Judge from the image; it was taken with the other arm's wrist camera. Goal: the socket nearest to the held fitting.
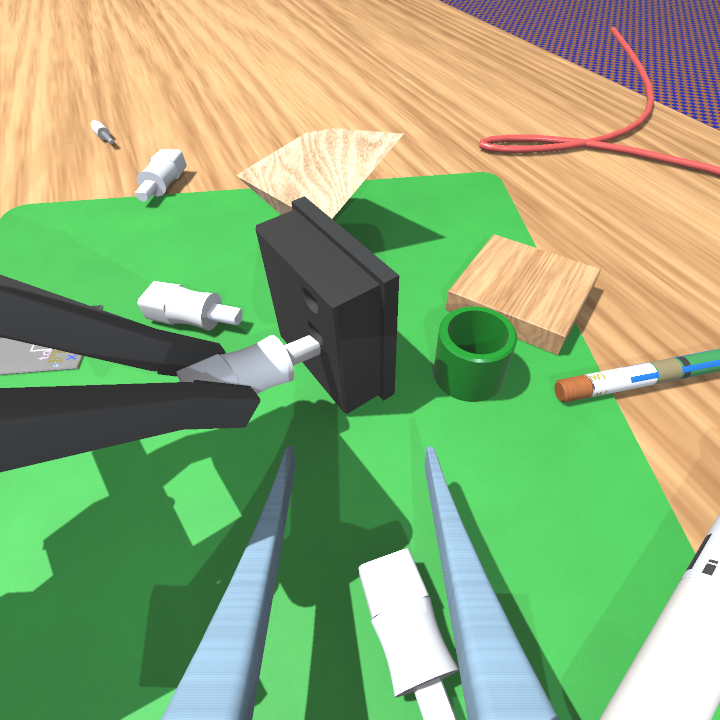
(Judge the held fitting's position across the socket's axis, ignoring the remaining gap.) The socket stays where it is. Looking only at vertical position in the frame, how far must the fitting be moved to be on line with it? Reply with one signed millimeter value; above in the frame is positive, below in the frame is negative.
+3.7 mm
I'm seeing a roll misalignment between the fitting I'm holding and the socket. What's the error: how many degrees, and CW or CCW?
12.7° CCW
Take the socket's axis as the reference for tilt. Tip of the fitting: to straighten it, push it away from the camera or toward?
Toward
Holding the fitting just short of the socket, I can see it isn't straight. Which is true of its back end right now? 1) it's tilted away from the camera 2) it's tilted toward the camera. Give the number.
2
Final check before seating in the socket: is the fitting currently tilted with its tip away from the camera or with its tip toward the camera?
It is tilted with its tip 5.6° away from the camera.
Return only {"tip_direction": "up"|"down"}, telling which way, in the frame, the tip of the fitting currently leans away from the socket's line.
{"tip_direction": "down"}
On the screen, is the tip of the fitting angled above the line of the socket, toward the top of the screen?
No
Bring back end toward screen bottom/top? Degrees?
Toward screen bottom, 4.9°
